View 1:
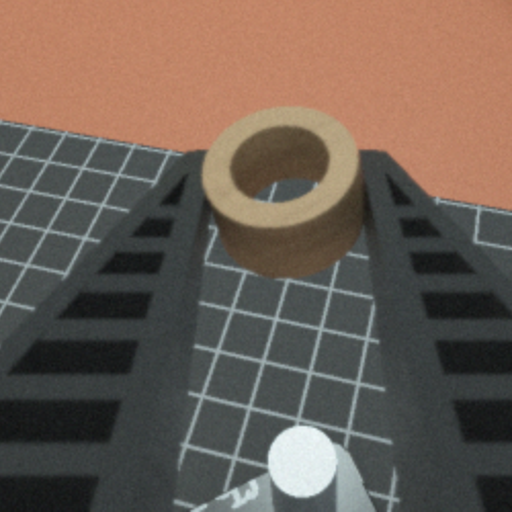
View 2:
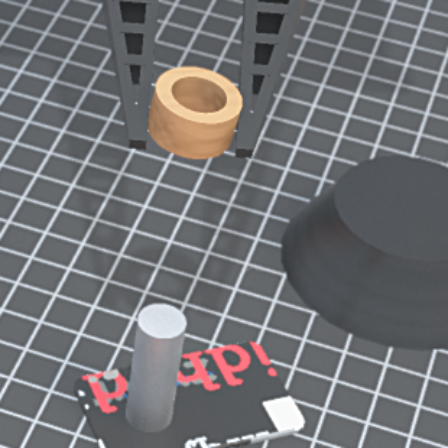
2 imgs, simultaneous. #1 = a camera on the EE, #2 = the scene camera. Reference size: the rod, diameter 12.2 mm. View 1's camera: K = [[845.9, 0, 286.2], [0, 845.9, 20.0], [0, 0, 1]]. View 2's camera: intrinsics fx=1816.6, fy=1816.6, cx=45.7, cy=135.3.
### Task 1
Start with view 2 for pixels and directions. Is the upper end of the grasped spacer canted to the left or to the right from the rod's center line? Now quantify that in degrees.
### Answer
6° right

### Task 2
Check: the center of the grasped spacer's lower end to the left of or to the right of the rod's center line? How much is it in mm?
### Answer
0 mm

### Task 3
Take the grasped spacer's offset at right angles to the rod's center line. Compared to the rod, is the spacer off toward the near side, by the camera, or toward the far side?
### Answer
Toward the near side, 4 mm.
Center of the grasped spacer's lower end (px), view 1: (291, 215)
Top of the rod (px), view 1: (302, 460)
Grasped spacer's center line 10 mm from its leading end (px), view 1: (280, 166)
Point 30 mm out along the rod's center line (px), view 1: (297, 374)
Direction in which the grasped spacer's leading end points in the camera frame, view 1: [0.14, 0.77, 0.62]
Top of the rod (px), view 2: (162, 320)
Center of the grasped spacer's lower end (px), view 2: (188, 131)
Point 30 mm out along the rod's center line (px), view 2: (174, 232)
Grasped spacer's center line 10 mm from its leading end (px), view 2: (198, 97)
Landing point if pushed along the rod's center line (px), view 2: (160, 331)
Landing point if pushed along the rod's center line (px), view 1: (303, 438)

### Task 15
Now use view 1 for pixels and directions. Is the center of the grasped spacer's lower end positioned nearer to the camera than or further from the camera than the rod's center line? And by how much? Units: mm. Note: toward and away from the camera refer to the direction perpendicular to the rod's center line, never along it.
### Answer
4 mm further

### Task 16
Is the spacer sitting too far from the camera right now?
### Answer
Yes
